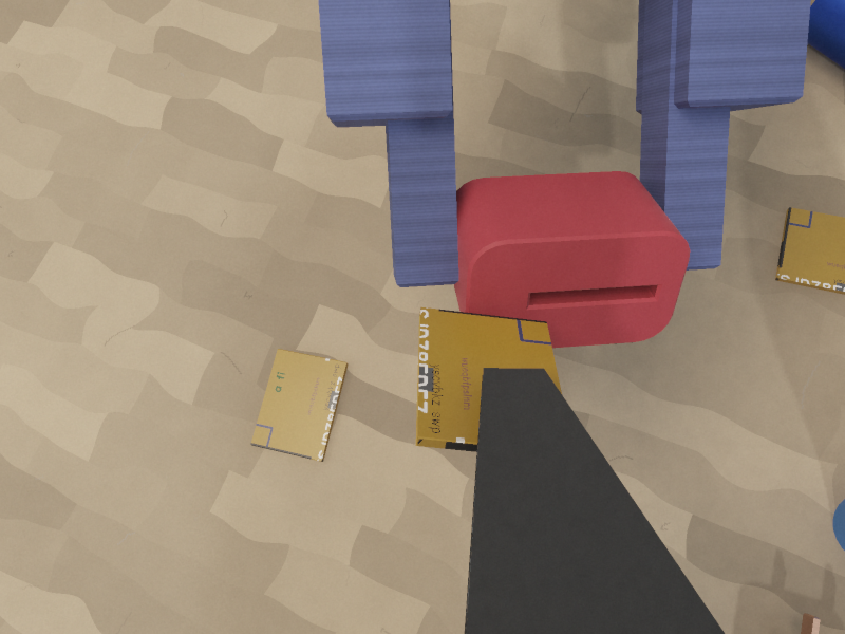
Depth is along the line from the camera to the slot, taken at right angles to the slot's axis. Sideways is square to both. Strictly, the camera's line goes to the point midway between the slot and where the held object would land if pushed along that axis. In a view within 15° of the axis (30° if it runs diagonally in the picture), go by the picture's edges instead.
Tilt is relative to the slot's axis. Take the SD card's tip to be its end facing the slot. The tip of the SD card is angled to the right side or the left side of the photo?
It is angled to the right side.
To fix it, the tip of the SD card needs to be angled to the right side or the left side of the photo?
It needs to be angled to the left side.
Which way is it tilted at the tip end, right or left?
right
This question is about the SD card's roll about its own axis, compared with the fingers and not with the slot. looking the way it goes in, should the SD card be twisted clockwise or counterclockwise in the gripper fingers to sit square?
counterclockwise
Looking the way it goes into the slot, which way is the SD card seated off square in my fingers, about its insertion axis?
Clockwise
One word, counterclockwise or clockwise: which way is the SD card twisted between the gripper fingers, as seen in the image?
clockwise
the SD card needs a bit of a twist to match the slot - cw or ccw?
ccw
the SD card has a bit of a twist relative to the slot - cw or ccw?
cw
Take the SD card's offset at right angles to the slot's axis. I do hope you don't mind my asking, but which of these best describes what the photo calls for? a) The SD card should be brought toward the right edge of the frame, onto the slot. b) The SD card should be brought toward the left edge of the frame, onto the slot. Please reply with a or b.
a
